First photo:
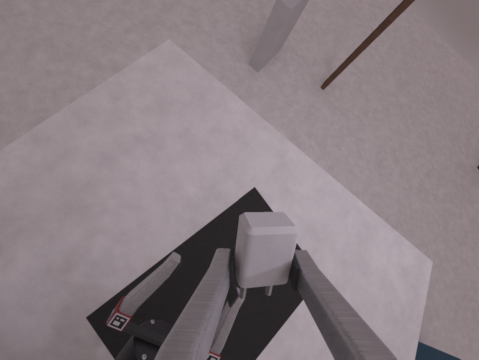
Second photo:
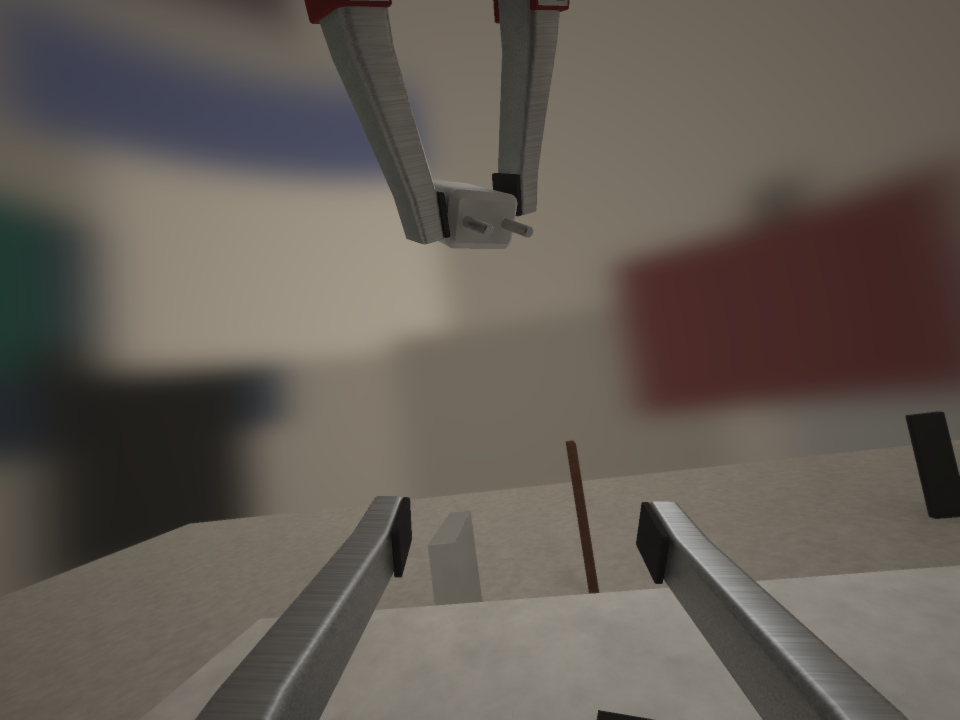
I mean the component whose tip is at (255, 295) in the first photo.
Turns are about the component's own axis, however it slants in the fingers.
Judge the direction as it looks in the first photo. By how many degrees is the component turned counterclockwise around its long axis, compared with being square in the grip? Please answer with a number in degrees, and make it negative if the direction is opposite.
14
